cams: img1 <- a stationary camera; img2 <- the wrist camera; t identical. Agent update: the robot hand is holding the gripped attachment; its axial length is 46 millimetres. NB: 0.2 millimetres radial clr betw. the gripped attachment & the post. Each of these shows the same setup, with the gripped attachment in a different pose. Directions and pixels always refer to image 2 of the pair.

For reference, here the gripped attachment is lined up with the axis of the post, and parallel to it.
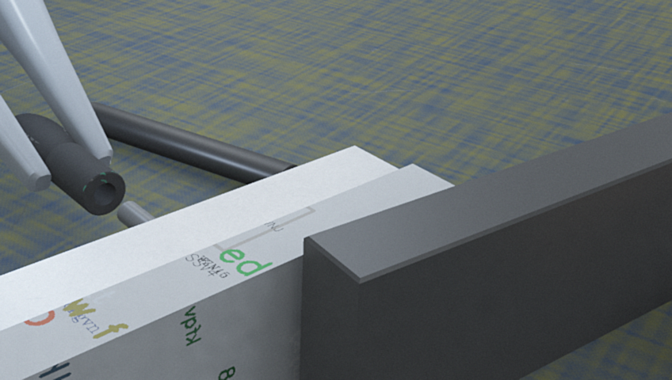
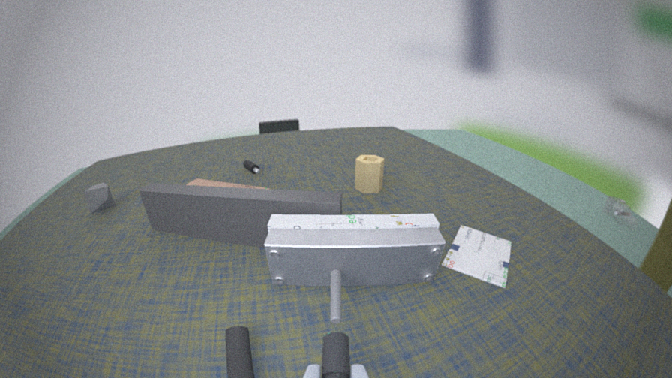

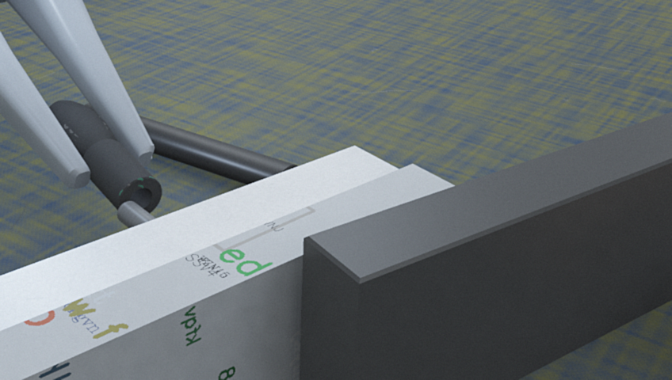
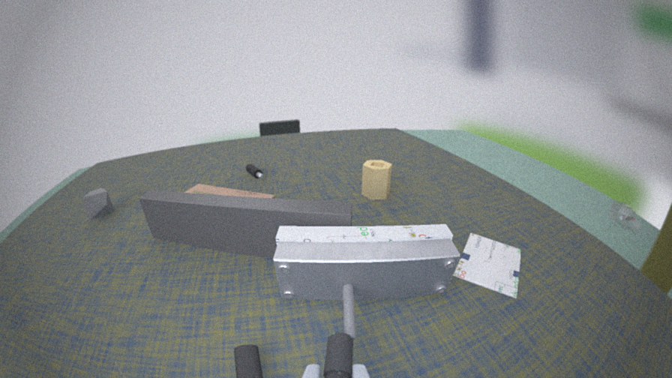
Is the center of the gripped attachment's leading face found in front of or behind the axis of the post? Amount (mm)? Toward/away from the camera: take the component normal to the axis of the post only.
1 mm in front
